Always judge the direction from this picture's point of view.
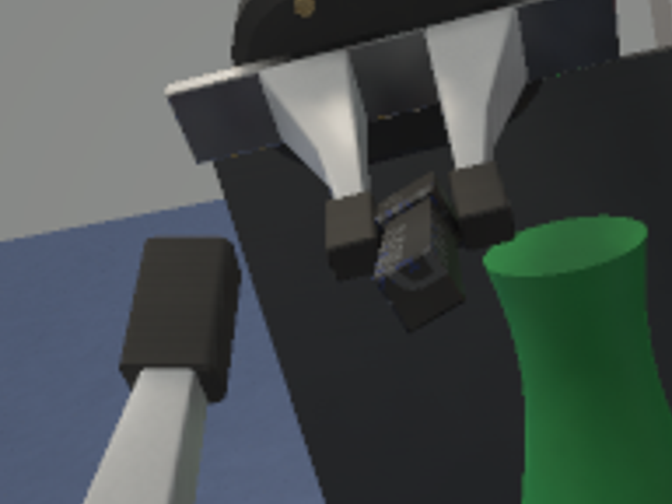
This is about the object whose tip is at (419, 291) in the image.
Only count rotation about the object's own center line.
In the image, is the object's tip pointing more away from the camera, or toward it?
Toward

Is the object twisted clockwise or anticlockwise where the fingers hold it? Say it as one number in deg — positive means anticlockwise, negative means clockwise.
18

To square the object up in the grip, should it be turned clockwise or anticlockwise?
Clockwise
